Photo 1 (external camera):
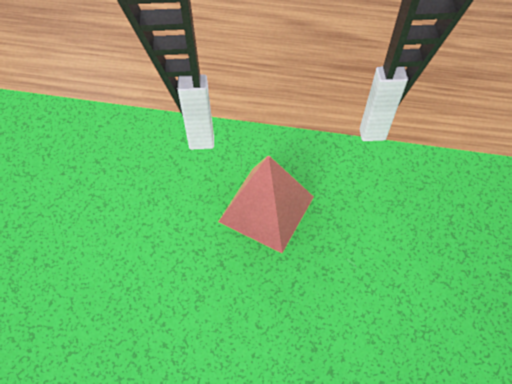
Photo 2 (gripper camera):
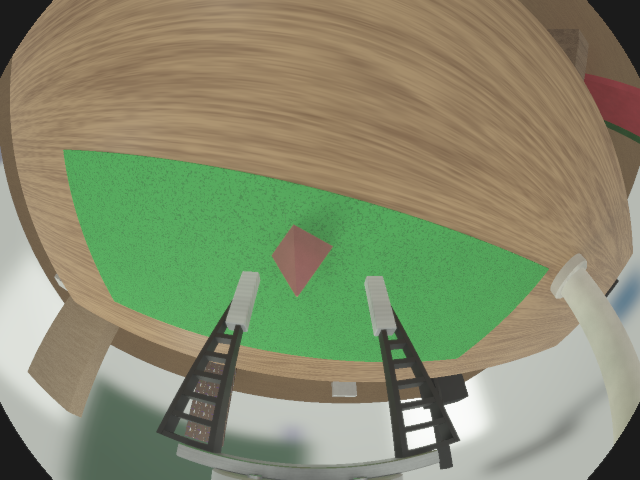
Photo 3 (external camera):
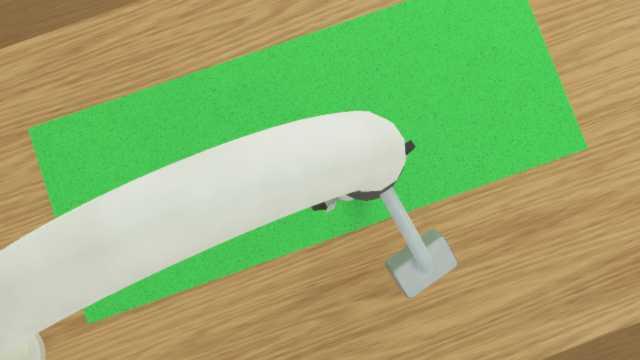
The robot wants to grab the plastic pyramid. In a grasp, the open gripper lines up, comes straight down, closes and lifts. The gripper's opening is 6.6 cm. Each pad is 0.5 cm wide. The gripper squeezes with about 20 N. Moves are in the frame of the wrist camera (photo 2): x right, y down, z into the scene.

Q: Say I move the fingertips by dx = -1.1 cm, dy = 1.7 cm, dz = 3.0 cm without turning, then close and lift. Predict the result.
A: The fingers miss it, and close on air.

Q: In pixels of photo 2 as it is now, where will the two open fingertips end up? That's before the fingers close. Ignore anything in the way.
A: [257, 290] and [342, 294]

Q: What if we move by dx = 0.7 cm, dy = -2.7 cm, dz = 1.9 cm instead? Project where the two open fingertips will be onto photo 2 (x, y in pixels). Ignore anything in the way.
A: [276, 233] and [370, 237]

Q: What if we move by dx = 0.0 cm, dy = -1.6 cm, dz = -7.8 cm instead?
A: [189, 264] and [419, 273]

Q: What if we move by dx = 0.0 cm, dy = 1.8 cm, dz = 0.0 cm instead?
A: [260, 303] and [364, 306]

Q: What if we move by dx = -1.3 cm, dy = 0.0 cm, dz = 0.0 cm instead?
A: [240, 275] and [344, 280]

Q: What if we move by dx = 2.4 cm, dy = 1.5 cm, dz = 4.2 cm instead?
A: [302, 286] and [382, 287]

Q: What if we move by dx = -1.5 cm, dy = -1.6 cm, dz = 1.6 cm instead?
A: [244, 250] and [338, 253]

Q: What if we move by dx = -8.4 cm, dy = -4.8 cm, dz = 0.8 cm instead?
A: [164, 207] and [239, 206]

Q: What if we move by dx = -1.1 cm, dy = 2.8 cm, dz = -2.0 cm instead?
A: [235, 328] and [350, 335]
